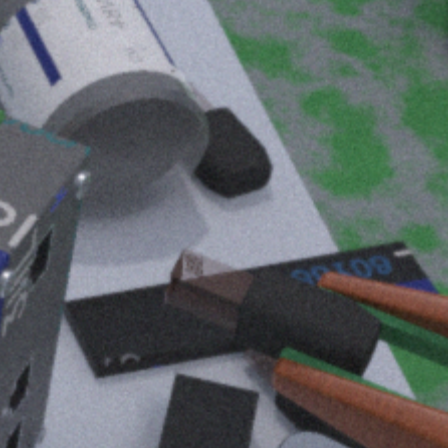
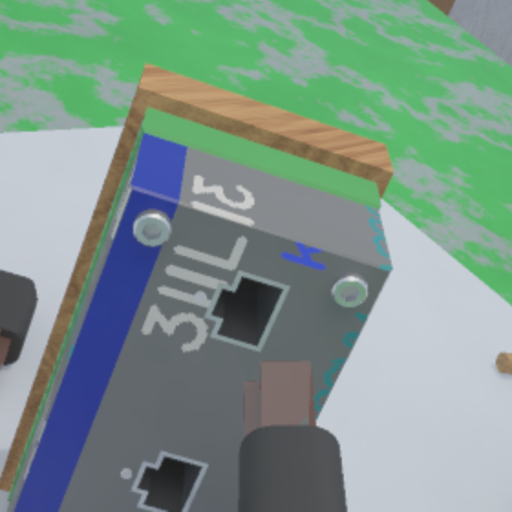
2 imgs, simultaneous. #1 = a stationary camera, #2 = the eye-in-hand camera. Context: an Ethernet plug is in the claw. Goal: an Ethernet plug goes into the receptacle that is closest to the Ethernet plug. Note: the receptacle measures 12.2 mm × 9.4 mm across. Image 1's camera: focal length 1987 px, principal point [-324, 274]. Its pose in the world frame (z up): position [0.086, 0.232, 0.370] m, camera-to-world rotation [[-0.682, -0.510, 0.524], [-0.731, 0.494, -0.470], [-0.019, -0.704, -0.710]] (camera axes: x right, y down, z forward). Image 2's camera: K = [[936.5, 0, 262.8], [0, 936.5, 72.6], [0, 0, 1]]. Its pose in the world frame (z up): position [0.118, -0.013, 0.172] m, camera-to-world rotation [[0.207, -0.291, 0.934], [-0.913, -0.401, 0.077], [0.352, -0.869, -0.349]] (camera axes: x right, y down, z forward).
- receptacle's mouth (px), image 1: [41, 257]
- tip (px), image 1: [176, 274]
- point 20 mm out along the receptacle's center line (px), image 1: [132, 295]
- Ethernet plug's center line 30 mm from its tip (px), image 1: [323, 334]
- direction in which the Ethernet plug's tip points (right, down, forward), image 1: [-0.83, -0.38, 0.40]
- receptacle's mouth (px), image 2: [249, 311]
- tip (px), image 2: [285, 394]
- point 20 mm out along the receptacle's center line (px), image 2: [249, 396]
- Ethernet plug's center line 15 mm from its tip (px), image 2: [289, 481]
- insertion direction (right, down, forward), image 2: [-0.01, -0.38, 0.93]
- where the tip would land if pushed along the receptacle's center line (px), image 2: [280, 279]
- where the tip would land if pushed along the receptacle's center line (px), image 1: [51, 223]
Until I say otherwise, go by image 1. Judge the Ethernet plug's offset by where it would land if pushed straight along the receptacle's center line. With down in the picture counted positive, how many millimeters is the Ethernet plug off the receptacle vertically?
-7.1 mm
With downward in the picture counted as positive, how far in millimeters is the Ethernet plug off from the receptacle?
-7.1 mm
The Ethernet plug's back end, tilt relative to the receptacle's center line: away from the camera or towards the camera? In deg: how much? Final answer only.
0°
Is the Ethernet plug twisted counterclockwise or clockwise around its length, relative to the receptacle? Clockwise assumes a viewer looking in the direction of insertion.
counterclockwise
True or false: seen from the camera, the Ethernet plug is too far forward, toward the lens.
True
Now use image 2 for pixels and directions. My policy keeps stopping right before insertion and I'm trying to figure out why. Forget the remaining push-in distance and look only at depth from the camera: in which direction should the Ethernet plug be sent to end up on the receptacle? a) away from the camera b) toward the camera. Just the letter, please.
a
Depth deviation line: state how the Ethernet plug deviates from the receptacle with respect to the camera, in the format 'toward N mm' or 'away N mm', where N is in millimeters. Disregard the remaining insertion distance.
toward 6.3 mm
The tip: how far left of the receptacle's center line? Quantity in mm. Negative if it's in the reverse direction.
-5.0
